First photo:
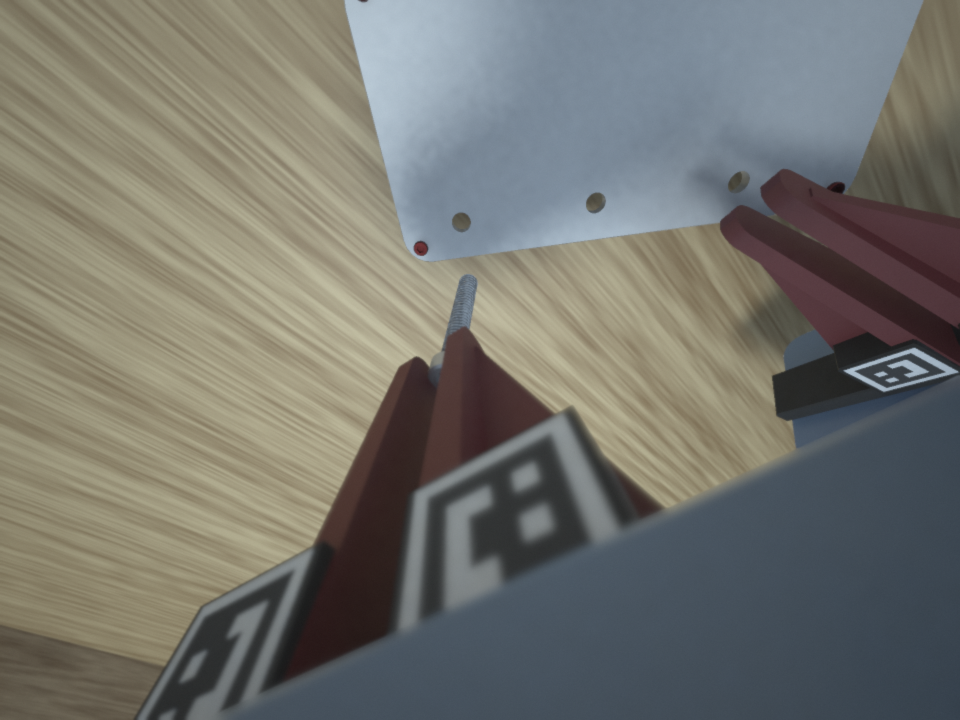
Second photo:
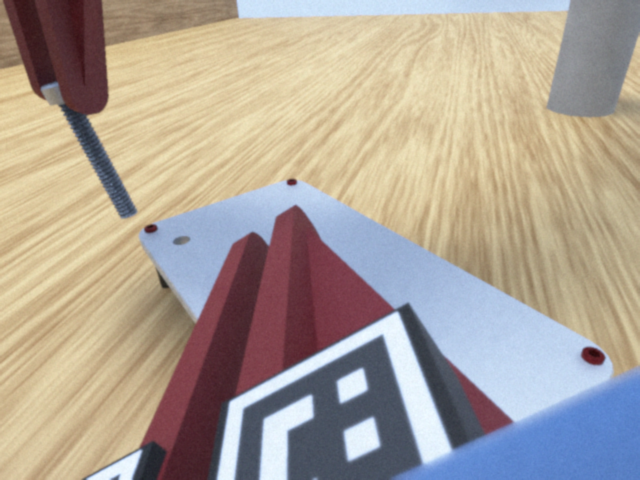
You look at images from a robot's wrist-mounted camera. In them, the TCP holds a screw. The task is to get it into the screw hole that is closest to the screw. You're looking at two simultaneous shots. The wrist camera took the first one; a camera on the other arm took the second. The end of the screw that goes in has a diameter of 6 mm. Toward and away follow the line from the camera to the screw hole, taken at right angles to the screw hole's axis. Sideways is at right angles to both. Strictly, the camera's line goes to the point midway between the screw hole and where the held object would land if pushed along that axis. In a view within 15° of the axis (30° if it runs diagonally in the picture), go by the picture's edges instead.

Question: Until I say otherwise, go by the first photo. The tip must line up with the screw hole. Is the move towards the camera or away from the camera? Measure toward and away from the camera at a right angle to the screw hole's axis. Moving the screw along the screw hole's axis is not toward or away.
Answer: Towards
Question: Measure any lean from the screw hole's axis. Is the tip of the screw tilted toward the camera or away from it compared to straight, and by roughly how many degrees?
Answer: Toward the camera, 10°
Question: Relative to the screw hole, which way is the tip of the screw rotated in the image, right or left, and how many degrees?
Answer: Right, 3 degrees
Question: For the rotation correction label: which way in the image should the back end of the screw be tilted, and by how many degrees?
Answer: Right, 3°
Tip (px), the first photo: (468, 281)
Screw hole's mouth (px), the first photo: (461, 222)
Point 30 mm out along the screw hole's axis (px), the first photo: (455, 250)
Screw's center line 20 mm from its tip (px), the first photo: (460, 320)
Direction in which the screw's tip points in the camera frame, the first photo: [0.09, -0.68, 0.72]
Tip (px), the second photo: (129, 214)
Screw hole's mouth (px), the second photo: (181, 240)
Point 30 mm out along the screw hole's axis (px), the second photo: (161, 161)
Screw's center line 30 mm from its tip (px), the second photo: (80, 125)
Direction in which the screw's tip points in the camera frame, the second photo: [0.23, 0.82, 0.52]
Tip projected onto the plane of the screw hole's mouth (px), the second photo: (142, 255)
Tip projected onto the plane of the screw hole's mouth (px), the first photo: (470, 264)
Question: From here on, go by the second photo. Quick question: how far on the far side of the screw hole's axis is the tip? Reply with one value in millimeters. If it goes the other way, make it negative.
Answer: -3.4
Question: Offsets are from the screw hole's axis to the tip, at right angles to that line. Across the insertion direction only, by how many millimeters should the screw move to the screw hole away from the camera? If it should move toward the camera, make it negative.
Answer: +3.4 mm
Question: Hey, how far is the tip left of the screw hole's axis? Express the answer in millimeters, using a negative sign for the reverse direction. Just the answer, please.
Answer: +13.9
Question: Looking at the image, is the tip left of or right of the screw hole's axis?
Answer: Left
